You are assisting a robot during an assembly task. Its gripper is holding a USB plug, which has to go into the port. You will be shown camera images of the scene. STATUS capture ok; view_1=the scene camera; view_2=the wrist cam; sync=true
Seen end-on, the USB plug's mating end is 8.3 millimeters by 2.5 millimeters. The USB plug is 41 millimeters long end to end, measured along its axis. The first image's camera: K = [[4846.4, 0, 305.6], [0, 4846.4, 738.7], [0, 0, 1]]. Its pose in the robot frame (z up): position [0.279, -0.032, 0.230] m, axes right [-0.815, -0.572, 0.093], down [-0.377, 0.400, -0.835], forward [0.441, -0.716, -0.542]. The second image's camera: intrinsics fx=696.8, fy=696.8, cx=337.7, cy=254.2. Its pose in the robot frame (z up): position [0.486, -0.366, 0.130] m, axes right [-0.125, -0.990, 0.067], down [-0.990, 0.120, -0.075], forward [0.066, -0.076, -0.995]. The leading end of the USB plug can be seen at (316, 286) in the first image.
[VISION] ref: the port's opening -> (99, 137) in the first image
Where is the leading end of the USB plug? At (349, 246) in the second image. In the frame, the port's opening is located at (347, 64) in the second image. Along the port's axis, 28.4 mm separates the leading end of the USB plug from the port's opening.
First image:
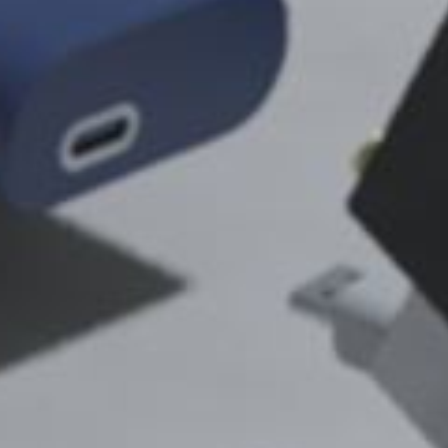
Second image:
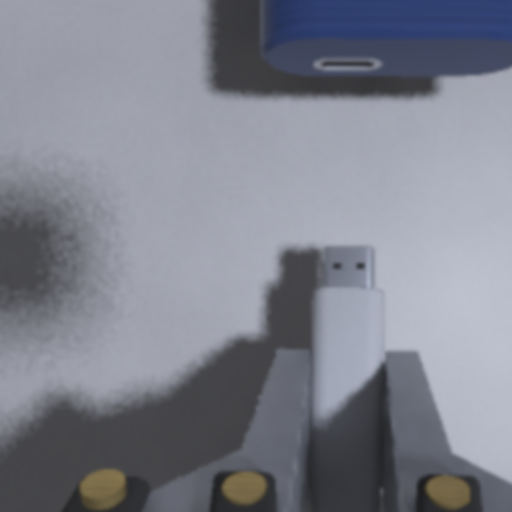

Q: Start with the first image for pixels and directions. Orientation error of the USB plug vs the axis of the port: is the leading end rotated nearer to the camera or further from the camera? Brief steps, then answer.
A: If it were straight, the USB plug would be seen about 57° from end-on
It's seen about 52° from end-on
Its tail end leans 57 - 52 = 5° nearer to the camera, so its leading end points further from the camera
Answer: Further
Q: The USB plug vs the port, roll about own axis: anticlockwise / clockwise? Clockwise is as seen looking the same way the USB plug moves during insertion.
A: Anticlockwise
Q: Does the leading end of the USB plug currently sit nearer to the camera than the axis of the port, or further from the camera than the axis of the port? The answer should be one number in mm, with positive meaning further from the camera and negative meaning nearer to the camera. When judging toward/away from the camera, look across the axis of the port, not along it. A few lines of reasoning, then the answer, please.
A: The first image: leading end at (316, 286), port at (99, 137)
The second image: leading end at (349, 246), port at (347, 64)
Let g be the gap along the axis, d the offset away from the first image's camera, and s the offset downward in the first image
s ≈ 3.7 mm
In the first image it looks 24.3 mm out along the axis: 0.81 g + 0.59 d = 24.3
In the second image it looks -0.3 mm across the axis (right is positive): 0.78 d - 0.62 s = -0.3
Solving: g = 28.1 mm, d = 2.6 mm
Answer: 2.6
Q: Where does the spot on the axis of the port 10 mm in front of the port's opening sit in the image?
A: (175, 174)
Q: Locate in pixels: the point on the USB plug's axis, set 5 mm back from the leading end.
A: (354, 303)
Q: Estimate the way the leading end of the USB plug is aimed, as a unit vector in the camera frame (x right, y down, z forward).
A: [-0.73, -0.36, 0.58]
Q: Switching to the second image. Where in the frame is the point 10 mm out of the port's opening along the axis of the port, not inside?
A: (348, 126)
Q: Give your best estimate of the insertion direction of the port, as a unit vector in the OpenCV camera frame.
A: [-0.02, -1.00, 0.07]
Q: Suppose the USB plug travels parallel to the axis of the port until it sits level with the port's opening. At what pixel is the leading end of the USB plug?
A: (345, 73)
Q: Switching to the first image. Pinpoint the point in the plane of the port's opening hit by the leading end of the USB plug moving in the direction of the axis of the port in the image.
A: (96, 178)
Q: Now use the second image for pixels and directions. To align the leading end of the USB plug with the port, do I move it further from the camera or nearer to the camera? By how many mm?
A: Nearer, 4.5 mm
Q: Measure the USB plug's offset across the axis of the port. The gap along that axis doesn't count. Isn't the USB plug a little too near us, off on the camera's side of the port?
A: No
